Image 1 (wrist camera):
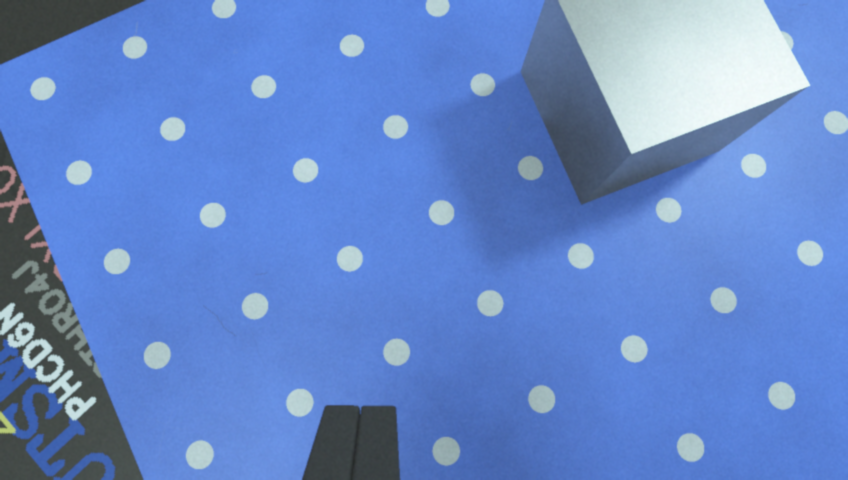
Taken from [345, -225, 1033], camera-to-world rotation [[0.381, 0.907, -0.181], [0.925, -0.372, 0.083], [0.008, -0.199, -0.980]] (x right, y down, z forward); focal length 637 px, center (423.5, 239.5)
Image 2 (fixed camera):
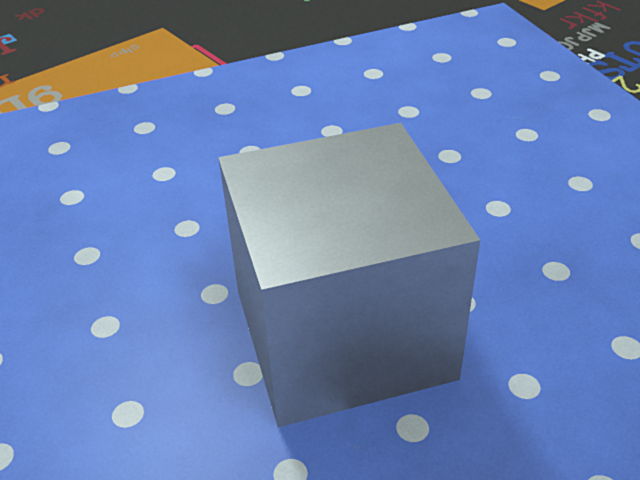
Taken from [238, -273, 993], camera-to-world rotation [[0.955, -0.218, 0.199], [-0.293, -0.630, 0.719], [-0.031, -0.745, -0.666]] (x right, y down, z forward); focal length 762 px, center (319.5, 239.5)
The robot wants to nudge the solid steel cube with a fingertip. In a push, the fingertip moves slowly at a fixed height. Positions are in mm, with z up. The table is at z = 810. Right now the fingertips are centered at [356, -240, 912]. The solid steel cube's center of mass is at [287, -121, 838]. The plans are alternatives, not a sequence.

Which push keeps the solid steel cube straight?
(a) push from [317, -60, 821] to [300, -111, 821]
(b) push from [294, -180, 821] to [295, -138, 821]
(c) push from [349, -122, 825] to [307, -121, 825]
(c)
